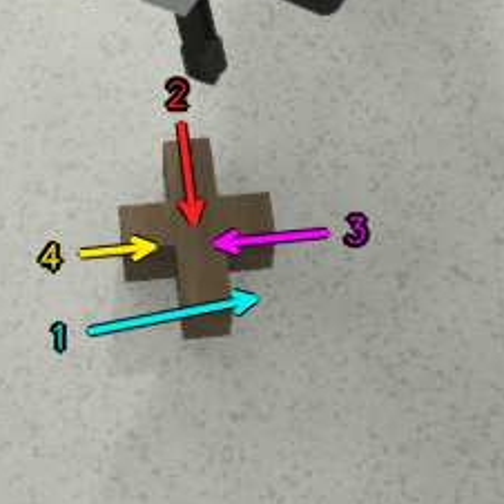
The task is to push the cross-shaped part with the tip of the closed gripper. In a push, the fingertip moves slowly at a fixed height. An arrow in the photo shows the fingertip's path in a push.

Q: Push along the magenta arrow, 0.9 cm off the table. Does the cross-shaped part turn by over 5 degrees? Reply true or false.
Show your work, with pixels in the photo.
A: The push goes from (325, 233) to (217, 243).
In the photo, it goes mostly left.
The center of mass is at (196, 237). Projected to the push's height, it's at (196, 245).
The push's line passes through the center of mass.
Pushing left, through the center of mass, slides it with almost no turn.
Answer: false
